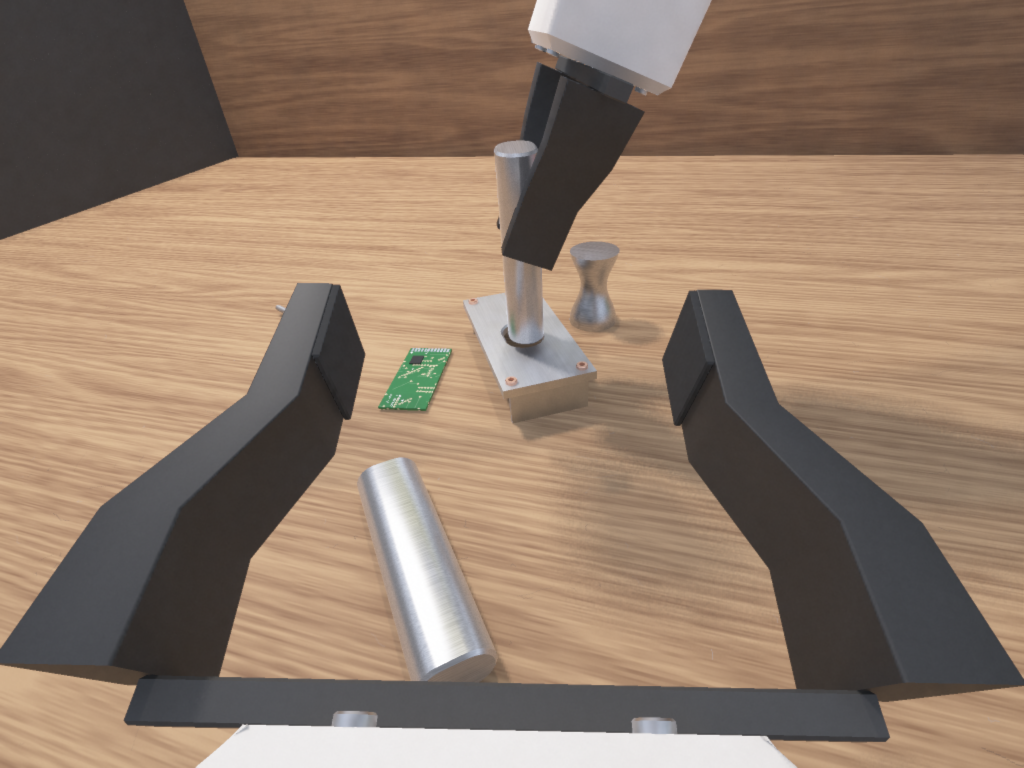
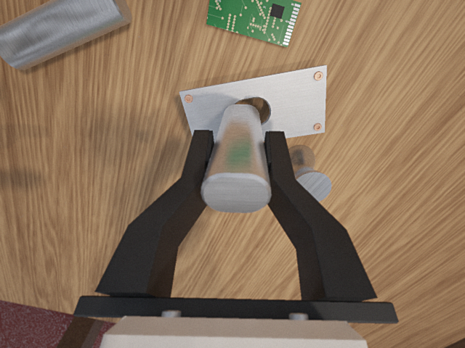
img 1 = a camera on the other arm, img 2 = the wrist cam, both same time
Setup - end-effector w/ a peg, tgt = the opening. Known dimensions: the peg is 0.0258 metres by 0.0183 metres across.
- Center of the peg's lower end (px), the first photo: [525, 332]
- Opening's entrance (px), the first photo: [522, 333]
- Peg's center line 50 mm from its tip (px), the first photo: [520, 241]
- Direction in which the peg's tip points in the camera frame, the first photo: [0.06, 0.80, 0.60]
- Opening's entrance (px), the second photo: [251, 113]
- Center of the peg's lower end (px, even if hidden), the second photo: [241, 116]
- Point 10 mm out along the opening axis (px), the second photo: [251, 117]
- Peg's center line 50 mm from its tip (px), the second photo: [239, 146]
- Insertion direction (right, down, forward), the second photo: [0.02, -0.52, 0.85]
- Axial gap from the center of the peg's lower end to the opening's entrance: 4.7 mm
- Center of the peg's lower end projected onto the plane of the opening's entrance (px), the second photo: [241, 114]
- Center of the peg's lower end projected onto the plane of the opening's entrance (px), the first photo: [526, 340]
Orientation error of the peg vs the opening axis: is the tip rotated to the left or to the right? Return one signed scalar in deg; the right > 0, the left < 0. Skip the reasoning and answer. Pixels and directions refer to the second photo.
1
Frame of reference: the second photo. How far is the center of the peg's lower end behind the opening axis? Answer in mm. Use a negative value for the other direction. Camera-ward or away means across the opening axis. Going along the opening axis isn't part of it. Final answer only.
0.9
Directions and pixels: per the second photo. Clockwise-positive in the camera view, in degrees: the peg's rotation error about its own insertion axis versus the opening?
10°
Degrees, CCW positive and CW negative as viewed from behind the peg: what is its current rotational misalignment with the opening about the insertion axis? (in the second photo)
-10°
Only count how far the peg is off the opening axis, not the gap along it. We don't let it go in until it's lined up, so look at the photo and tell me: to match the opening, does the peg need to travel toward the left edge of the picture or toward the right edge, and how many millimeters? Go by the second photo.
Toward the right edge, 7.0 mm
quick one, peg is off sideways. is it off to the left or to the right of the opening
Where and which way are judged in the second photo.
to the left
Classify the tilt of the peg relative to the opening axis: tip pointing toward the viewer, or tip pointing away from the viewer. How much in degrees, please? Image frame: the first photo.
Away, 1°
